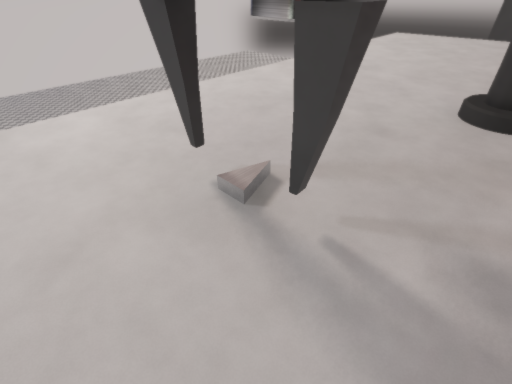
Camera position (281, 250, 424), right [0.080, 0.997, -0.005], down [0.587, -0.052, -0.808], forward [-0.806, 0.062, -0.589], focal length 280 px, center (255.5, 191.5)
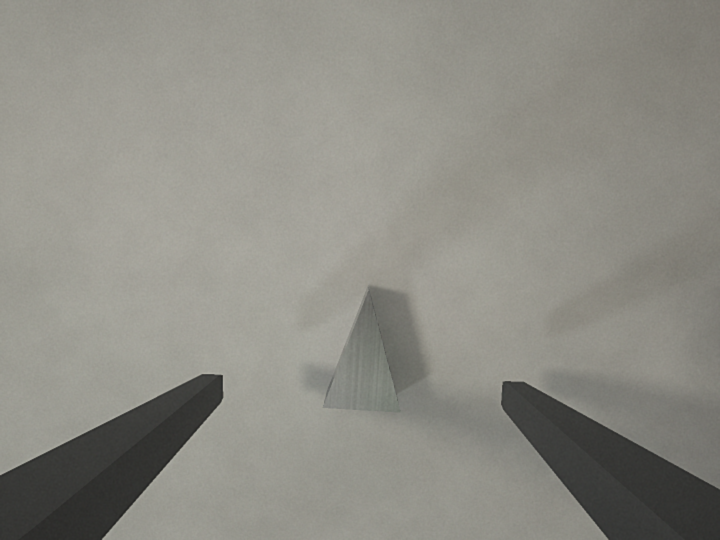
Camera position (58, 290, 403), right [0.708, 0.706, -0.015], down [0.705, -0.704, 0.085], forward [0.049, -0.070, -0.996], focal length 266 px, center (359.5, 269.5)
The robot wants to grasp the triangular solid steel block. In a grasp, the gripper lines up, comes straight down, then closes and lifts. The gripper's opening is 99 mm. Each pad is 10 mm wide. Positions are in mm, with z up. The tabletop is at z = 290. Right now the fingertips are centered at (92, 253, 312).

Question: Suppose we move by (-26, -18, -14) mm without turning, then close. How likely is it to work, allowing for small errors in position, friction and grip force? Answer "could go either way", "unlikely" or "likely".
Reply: likely
